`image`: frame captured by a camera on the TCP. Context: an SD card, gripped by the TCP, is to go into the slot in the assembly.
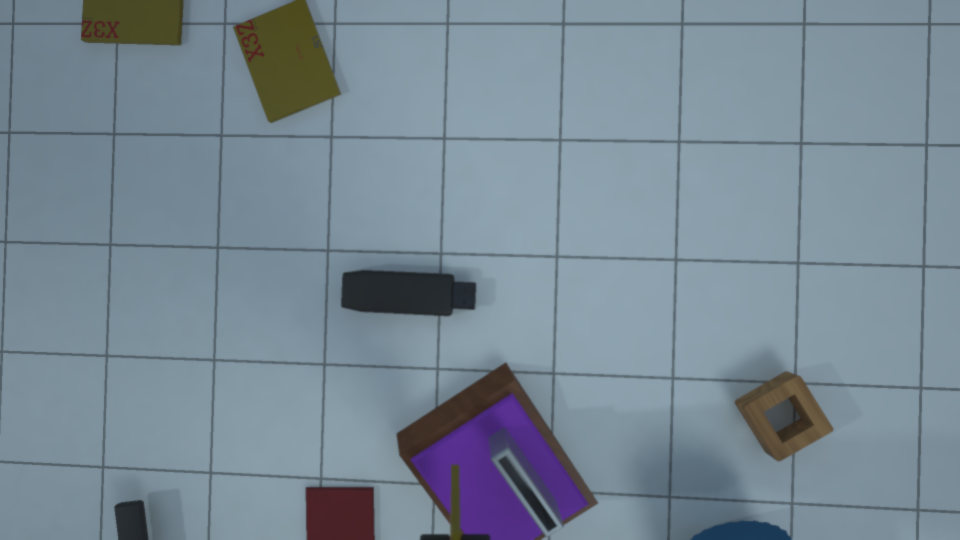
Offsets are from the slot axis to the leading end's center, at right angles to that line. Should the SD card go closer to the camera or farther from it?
Closer
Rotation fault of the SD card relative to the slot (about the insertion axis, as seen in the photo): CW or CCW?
CW
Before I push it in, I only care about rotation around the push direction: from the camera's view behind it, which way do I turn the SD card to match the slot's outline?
Counterclockwise
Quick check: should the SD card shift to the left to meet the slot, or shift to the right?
It should shift to the right.
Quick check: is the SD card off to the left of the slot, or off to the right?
It's off to the left.
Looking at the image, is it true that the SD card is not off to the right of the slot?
Yes
